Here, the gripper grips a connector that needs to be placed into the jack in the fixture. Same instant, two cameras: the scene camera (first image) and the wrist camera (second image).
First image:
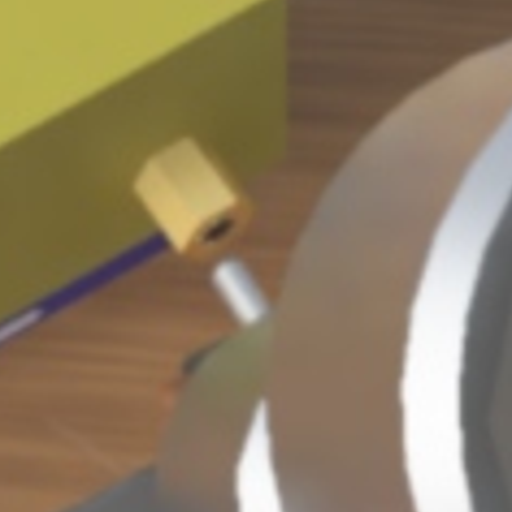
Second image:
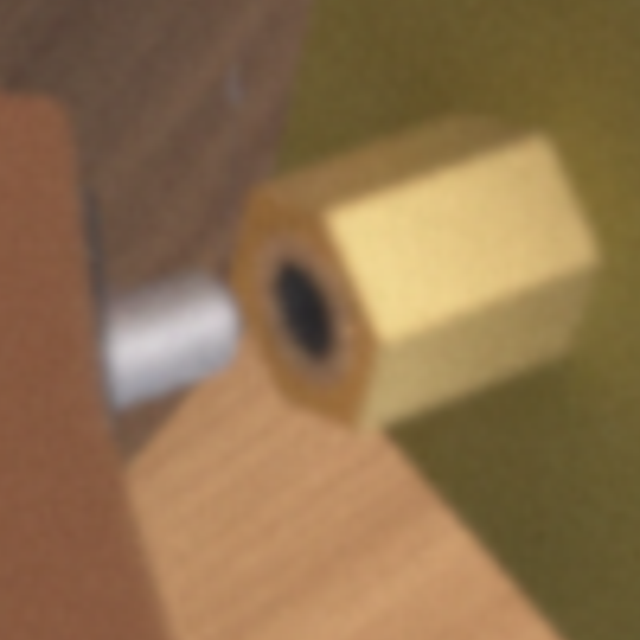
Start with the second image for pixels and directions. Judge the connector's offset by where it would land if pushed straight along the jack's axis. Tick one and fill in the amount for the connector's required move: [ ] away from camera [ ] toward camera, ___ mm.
Away from camera, 1.8 mm

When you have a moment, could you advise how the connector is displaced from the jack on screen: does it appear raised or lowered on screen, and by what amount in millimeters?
Raised, 1.0 mm

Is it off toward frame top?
Yes

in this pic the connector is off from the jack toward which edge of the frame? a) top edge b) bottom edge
a
